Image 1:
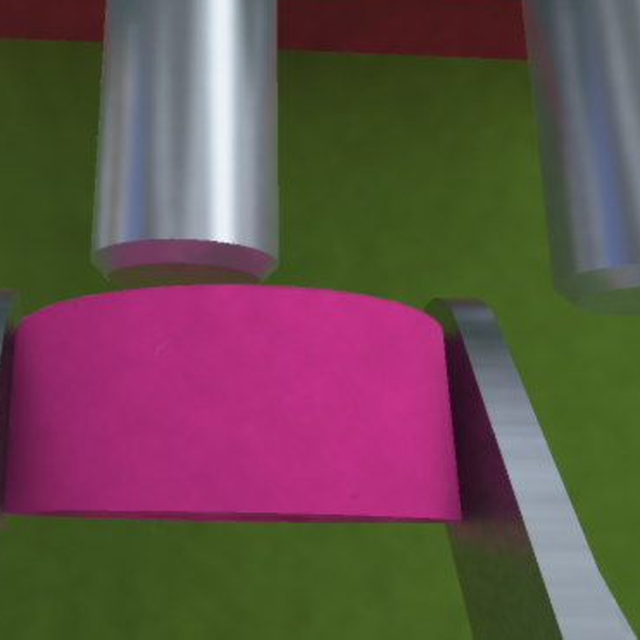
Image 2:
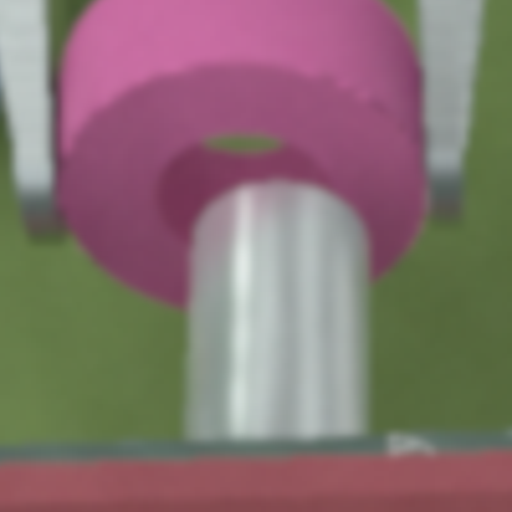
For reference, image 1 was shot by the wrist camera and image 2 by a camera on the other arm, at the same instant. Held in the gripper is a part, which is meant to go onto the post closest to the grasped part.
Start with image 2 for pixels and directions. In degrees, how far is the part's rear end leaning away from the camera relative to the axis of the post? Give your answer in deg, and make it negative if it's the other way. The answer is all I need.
-2

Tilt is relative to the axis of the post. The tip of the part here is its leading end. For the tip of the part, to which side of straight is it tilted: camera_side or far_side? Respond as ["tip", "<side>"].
["tip", "far_side"]

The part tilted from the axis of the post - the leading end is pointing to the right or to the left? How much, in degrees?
right, 1°

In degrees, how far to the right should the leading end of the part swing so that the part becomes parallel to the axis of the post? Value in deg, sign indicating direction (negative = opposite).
-1
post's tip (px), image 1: [183, 281]
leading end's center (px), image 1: [224, 336]
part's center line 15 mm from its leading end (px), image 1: [227, 513]
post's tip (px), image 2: [281, 234]
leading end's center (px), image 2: [244, 198]
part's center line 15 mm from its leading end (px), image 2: [244, 91]
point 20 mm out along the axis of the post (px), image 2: [284, 96]
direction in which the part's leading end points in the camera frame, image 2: [0.05, 0.85, -0.53]
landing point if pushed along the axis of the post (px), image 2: [243, 234]
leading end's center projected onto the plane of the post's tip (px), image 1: [225, 282]
